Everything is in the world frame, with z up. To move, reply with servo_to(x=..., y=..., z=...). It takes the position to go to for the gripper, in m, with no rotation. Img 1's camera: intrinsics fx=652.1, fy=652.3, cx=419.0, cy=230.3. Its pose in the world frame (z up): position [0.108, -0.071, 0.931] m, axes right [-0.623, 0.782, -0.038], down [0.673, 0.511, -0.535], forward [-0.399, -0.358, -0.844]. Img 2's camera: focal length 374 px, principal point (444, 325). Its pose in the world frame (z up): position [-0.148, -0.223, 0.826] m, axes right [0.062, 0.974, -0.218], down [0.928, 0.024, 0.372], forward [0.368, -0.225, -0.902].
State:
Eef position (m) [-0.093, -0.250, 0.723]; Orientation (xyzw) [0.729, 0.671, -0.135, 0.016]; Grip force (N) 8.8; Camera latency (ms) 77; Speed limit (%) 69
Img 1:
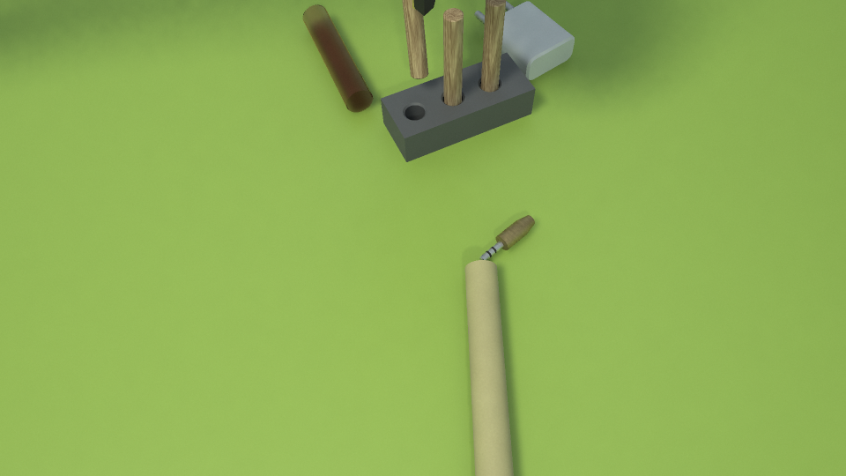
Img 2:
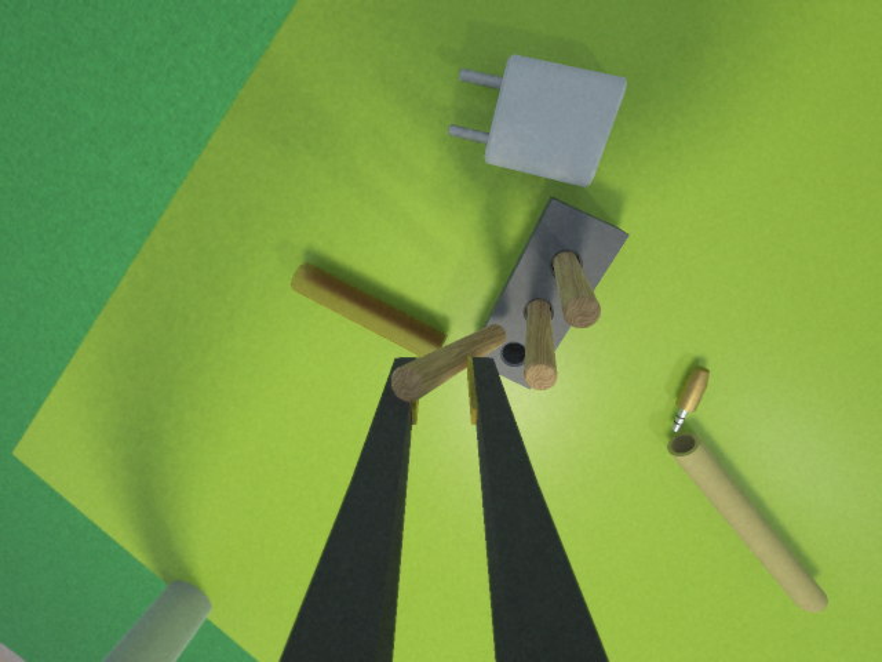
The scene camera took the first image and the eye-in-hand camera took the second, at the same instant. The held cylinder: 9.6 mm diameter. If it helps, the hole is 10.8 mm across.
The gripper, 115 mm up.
servo_to(x=-0.093, y=-0.250, z=0.838)

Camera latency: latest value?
77 ms
